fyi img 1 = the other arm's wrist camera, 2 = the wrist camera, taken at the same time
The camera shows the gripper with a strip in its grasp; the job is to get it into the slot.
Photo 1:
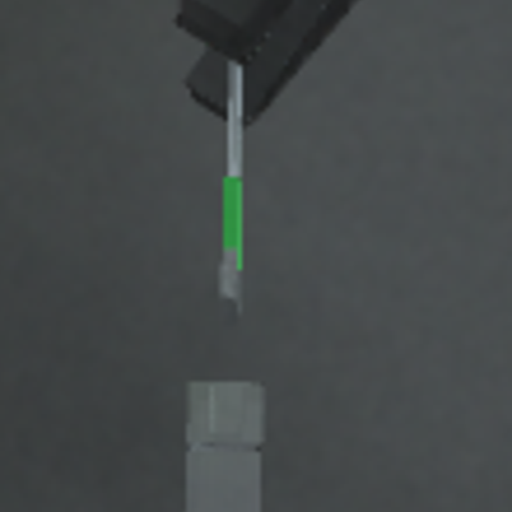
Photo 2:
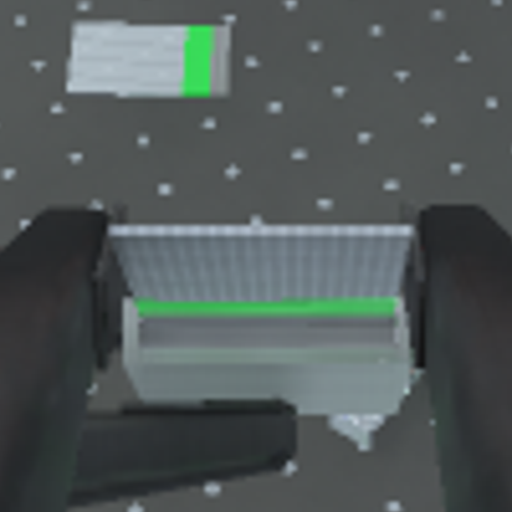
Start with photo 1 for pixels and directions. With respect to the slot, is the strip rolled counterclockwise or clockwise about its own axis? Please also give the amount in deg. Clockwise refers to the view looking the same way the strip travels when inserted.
0°
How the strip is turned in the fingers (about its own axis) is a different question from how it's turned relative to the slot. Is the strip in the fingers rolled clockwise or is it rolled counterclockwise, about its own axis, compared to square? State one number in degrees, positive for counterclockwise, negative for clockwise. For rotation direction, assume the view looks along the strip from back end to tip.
0
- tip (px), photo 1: (230, 310)
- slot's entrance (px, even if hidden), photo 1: (228, 392)
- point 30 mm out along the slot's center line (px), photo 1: (236, 61)
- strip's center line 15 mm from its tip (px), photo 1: (234, 144)
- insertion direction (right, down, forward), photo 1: [-0.03, 1.00, -0.06]
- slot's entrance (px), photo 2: (268, 331)
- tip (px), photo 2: (267, 317)
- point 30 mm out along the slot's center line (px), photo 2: (263, 266)
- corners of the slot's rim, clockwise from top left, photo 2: (141, 317), (395, 317), (395, 343), (141, 344)
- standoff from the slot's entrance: 7.3 mm
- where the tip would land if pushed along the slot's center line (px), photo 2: (268, 331)
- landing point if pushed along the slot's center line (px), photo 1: (228, 392)
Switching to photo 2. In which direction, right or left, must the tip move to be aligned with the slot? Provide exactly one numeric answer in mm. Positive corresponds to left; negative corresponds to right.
0.0
